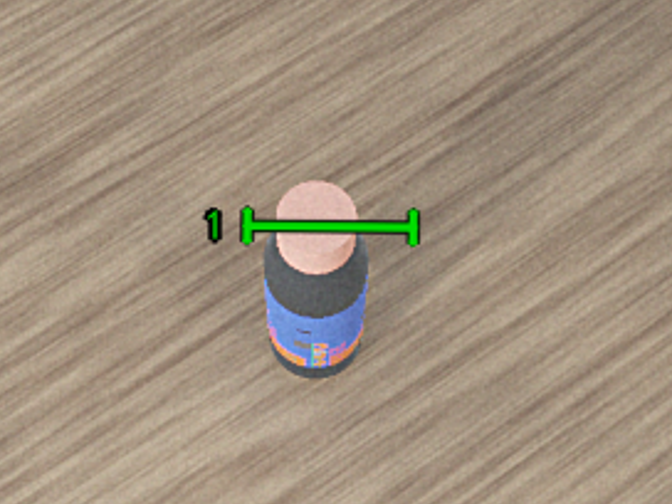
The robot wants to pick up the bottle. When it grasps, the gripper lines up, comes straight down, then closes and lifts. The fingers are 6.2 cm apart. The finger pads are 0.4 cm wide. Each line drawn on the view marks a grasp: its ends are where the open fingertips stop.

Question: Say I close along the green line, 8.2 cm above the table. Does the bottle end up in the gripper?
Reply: No.
